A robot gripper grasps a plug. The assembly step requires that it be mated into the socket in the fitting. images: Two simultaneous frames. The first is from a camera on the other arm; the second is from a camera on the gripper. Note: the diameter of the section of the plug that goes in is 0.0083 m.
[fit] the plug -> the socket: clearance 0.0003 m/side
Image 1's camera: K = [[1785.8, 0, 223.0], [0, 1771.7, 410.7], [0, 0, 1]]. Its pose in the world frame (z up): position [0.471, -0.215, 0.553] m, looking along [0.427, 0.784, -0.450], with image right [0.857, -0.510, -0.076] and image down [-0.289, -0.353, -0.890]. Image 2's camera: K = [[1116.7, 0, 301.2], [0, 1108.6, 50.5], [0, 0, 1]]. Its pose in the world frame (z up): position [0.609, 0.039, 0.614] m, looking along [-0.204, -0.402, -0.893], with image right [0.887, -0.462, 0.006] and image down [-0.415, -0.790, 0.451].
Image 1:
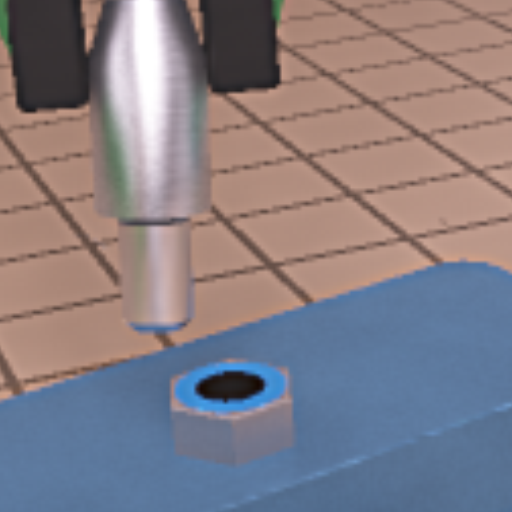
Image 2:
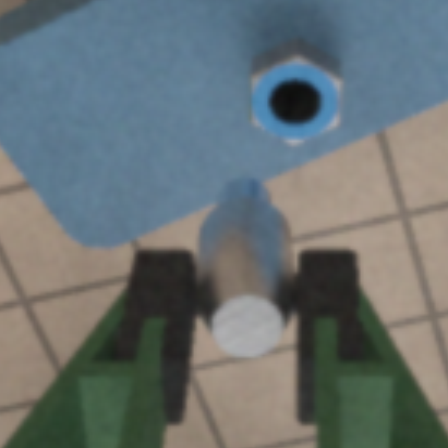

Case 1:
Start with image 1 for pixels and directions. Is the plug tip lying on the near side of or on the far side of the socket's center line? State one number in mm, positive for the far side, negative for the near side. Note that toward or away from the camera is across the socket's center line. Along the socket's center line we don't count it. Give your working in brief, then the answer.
Image 1: tip at (158, 327), socket at (230, 386)
Image 2: tip at (244, 198), socket at (295, 102)
Let g be the gap along the axis, d the offset away from image 1's camera, and s the offset to the right in image 1
s ≈ -8.0 mm
In image 1 it looks 7.7 mm out along the axis: 0.9 g + 0.44 d + 0.01 s = 7.7
In image 2 it looks 15.1 mm out along the axis: 0.49 g - 0.87 d = 15.1
Solving: g = 13.4 mm, d = -9.8 mm
Final answer: -9.8

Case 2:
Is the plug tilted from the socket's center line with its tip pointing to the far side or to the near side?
near side

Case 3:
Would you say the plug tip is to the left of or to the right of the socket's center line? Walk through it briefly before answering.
Tip at (158, 327), socket at (230, 386)
Gap along the axis ≈ 13.3 mm
Pushed straight in, it lands at (168, 427)
Its miss has a component of 65.2 px left
Scale that way ≈ 8.19 px/mm
Offset = 65.2 / 8.19 = 8.0 mm
Final answer: left

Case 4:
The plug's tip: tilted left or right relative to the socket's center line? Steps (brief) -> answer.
Tip at (158, 327)
30 mm back along its center line: (147, 67)
If it were straight, that would be at (132, 77)
The difference has a component of 14.4 px right
At about 9.09 px/mm, that's 14.4 / 9.09 = 1.6 mm
Its rear end leans asin(1.6 / 30) = 3° that way, so its tip points left
Final answer: left
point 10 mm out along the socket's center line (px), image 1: (224, 313)
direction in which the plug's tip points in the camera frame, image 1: [0.03, 0.96, 0.29]
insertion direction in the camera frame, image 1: [0.08, 0.89, 0.45]
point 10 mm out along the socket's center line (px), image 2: (295, 133)
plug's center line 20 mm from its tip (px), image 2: (245, 258)
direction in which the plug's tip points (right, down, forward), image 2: [-0.06, -0.29, 0.95]
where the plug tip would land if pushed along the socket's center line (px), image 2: (247, 153)

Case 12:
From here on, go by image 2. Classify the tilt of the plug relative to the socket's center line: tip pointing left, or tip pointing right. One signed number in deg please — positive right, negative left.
-3

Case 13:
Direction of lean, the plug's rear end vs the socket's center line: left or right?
right

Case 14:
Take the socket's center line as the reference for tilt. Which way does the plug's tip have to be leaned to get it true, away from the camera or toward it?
Toward

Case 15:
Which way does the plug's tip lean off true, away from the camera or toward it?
Away

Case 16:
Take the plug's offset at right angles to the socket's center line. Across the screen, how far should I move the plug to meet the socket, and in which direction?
7.6 mm to the right
